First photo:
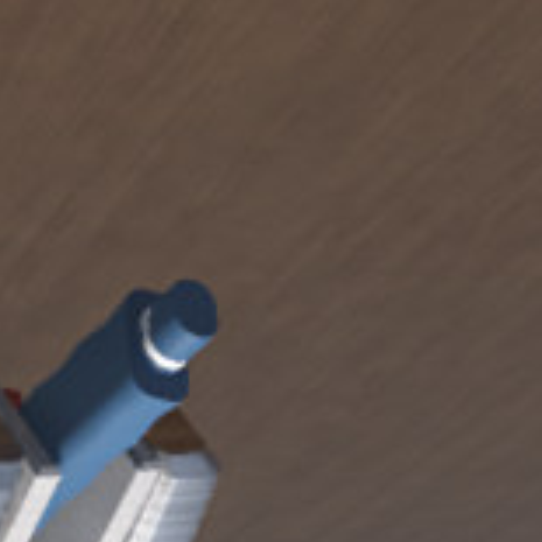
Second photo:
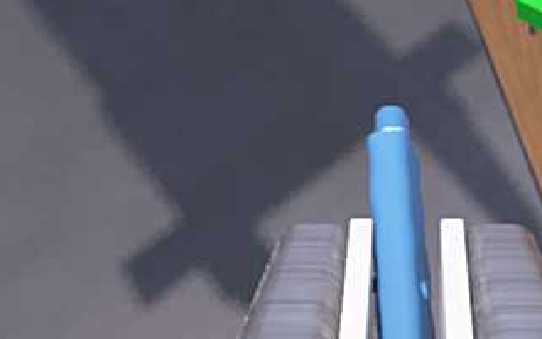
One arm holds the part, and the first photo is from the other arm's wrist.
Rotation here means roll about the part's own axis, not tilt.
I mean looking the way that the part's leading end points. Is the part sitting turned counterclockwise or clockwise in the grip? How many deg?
counterclockwise, 16°

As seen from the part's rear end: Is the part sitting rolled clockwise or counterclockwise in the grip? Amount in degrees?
counterclockwise, 16°

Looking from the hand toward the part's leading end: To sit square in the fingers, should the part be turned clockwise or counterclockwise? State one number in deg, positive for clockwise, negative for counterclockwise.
16

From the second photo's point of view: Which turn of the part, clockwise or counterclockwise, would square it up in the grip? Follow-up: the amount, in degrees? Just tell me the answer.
clockwise, 16°
